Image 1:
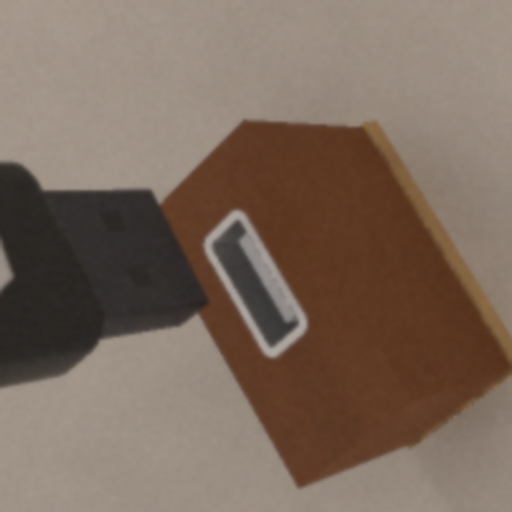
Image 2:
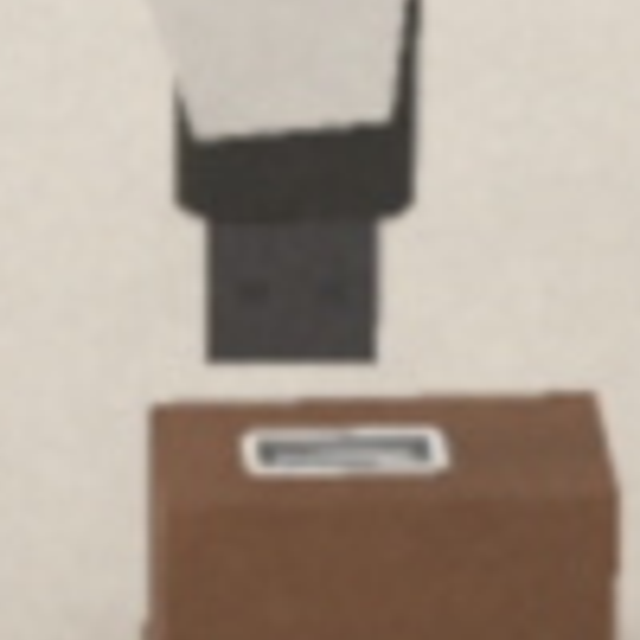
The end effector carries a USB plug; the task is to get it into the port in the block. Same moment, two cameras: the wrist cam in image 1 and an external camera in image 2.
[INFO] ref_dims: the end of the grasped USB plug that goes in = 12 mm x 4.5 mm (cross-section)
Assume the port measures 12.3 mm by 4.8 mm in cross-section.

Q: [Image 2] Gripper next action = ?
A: Twist the USB plug 3 degrees counterclockwise, as seen from its rear end. Shift the USB plug 3.9 mm right. Then guide it straight in.
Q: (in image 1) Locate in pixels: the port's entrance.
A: [254, 283]
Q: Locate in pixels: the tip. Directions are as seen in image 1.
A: [167, 257]
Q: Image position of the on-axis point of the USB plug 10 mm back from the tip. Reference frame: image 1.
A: [64, 266]
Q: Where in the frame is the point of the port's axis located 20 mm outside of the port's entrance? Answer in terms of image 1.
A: [61, 309]
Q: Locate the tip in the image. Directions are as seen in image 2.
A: [291, 353]
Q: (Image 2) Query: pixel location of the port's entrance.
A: [344, 451]
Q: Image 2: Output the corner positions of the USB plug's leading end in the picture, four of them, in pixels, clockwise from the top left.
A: [204, 339], [376, 339], [378, 367], [205, 367]
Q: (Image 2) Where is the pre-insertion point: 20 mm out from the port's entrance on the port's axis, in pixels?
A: [349, 192]
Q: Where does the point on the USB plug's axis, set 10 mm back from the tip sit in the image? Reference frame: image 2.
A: [293, 223]
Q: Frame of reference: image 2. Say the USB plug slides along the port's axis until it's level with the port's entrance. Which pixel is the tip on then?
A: [289, 454]
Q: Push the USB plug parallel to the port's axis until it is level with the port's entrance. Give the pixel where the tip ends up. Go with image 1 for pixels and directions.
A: [234, 251]
